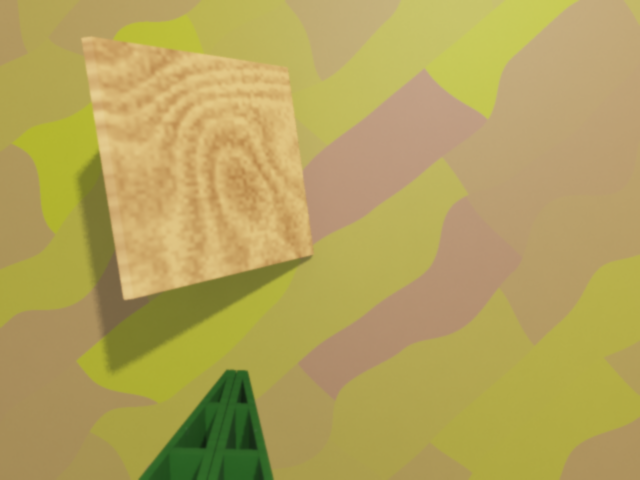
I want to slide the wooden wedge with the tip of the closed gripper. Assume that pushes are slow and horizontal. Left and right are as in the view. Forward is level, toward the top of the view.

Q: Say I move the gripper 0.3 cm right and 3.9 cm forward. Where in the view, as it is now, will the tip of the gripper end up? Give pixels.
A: (249, 250)

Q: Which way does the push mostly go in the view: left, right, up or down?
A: up

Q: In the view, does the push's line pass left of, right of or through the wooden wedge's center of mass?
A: Right of it

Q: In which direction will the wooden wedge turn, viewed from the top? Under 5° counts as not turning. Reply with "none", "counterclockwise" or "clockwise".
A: counterclockwise
